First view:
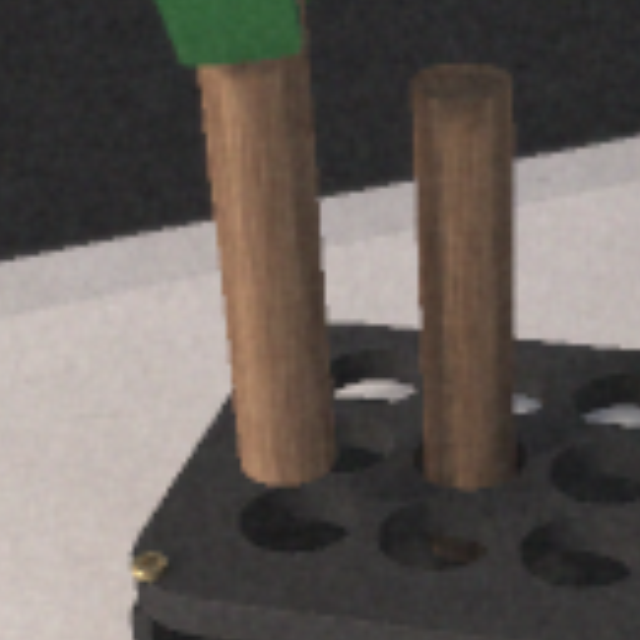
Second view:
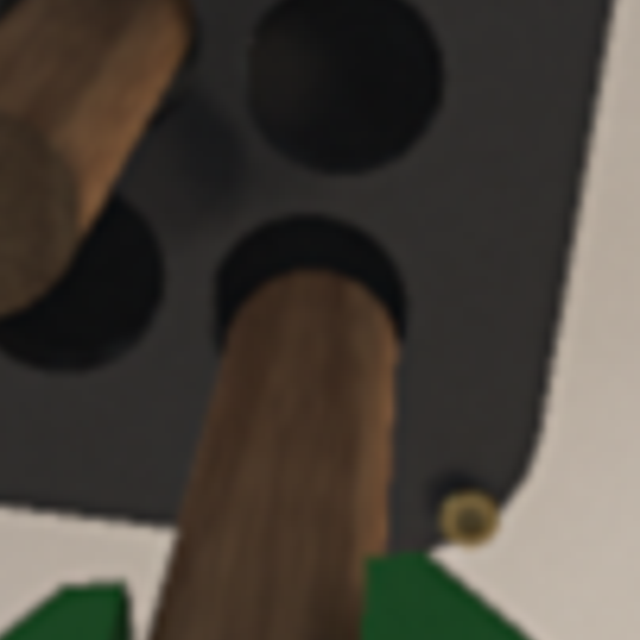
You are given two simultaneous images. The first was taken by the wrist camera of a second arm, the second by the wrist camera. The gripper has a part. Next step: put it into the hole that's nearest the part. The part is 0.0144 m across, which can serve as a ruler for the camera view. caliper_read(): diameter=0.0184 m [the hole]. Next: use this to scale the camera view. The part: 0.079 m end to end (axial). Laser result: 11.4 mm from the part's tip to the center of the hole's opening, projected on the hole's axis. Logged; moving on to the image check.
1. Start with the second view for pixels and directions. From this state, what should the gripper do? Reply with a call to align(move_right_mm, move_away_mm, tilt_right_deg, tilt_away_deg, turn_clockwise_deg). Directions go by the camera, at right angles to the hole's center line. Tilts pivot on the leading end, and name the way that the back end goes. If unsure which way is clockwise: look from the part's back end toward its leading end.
align(-1.0, -0.2, 0, 0, 0)
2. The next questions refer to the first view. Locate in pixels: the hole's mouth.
[297, 518]
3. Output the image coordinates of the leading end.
[288, 458]
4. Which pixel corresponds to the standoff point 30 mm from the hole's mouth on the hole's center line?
[283, 347]
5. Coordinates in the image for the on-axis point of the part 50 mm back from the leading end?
[261, 146]
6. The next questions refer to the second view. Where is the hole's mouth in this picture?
[307, 310]
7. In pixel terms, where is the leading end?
[311, 352]
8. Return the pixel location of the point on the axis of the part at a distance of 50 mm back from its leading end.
[275, 572]
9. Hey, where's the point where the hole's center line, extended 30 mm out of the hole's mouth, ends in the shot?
[288, 416]
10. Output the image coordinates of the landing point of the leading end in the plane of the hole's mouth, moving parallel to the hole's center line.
[318, 314]
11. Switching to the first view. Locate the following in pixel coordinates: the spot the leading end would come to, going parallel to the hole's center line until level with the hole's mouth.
[294, 521]
